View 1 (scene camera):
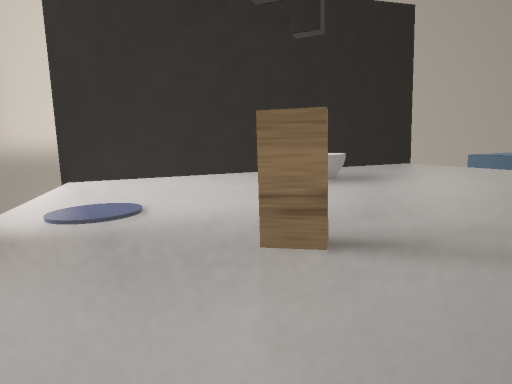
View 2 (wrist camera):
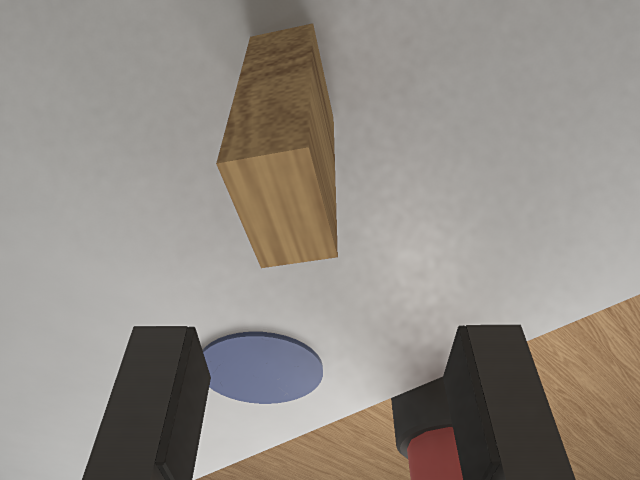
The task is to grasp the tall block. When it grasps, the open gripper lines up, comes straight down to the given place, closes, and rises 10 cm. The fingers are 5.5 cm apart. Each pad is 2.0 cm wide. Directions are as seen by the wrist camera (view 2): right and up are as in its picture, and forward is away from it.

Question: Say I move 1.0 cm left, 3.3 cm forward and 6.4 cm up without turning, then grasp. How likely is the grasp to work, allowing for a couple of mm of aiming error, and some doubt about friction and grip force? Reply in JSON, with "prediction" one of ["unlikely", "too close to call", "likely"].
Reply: {"prediction": "too close to call"}
